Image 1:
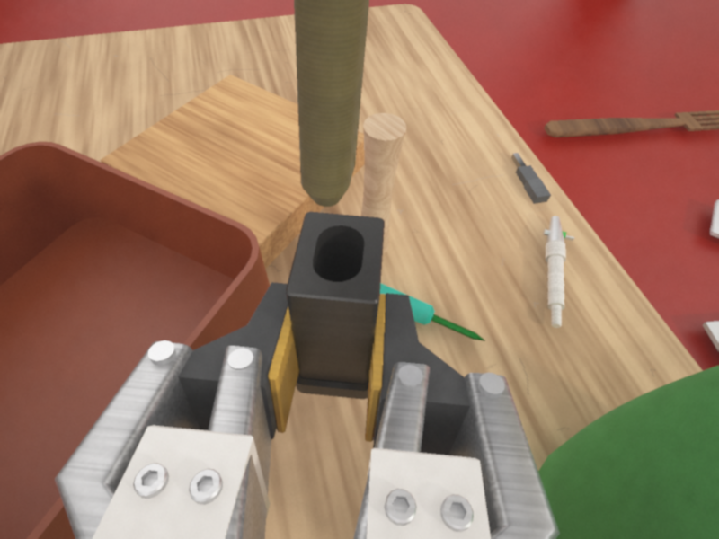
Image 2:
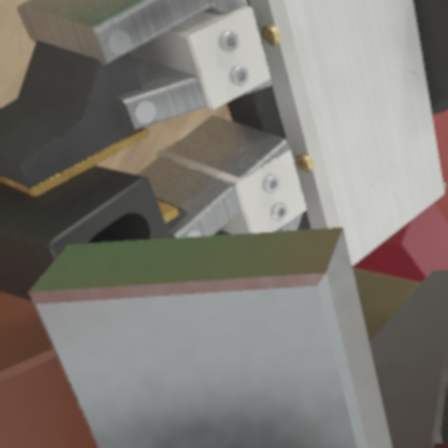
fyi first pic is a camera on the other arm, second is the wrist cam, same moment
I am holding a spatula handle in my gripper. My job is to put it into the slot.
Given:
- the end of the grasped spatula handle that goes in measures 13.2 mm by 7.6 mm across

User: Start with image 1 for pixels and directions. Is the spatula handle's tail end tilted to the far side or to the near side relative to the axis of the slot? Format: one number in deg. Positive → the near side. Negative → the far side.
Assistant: -0.1

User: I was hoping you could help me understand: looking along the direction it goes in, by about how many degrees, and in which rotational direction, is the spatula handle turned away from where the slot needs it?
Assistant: 4.2° clockwise

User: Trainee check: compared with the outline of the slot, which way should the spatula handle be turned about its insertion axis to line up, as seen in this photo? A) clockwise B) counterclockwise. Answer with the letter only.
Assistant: B

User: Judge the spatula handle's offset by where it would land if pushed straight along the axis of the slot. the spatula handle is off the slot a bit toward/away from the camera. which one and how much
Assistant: toward, 2.0 mm

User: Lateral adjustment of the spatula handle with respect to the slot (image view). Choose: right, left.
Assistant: Right

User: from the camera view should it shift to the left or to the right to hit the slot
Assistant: to the right
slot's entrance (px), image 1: [339, 252]
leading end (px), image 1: [328, 191]
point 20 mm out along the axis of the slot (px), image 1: [339, 172]
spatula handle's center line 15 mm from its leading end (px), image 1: [330, 107]
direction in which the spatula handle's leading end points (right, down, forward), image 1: [-0.08, 0.64, 0.77]
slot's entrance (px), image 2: [117, 246]
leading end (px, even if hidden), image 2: [200, 265]
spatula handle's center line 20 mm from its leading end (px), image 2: [286, 285]
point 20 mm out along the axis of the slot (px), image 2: [200, 268]
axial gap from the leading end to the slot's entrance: 17.6 mm
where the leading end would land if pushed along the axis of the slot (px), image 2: [129, 246]
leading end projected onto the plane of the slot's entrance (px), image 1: [330, 259]

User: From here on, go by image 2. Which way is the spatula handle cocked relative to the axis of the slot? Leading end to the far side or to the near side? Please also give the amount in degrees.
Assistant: far side, 1.9°

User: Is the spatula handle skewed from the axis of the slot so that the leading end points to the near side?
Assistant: no

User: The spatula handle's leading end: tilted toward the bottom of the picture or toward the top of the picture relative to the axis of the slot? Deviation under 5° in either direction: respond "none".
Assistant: none
